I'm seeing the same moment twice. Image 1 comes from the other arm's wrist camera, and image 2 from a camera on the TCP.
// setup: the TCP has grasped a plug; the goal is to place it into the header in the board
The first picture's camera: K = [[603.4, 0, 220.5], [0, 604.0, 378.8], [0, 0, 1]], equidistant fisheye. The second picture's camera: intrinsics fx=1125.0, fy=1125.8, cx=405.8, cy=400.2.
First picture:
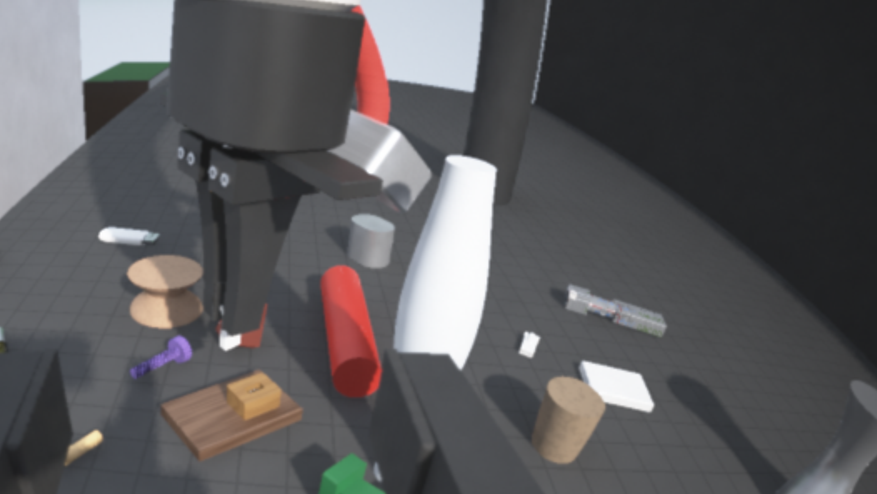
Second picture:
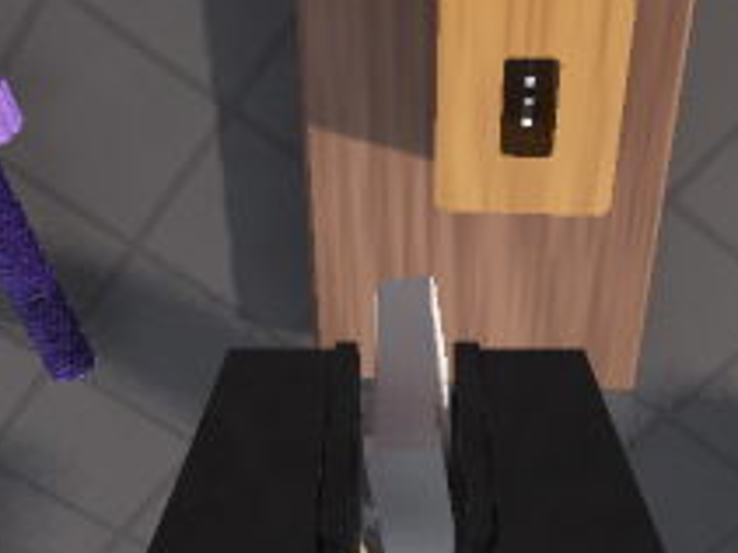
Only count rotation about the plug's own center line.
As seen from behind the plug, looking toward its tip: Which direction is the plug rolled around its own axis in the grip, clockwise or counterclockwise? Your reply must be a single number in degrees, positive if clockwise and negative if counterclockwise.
-7.9
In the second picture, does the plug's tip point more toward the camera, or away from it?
away
